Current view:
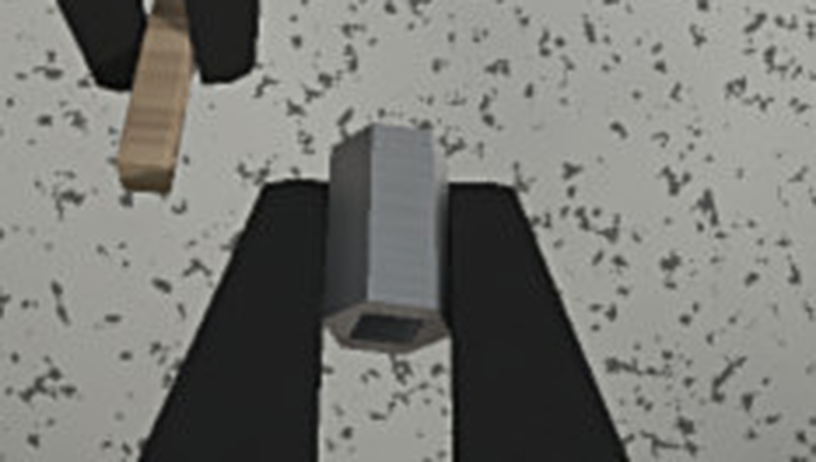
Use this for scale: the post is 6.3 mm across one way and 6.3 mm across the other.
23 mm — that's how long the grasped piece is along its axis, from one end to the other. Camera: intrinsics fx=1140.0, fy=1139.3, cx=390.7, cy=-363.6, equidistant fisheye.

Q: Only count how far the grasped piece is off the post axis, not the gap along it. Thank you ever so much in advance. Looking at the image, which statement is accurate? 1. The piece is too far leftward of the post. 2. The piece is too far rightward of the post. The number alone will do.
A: 2
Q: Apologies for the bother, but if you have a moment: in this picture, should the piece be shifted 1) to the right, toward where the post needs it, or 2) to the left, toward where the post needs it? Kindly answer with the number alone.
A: 2
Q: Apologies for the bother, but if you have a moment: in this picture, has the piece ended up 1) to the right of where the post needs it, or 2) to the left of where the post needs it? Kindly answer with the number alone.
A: 1
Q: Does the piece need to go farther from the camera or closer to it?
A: Farther from the camera, by 11.9 mm.
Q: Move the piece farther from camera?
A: Yes
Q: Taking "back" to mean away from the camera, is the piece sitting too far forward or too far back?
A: too far forward
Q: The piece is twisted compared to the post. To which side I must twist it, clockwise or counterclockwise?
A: Counterclockwise
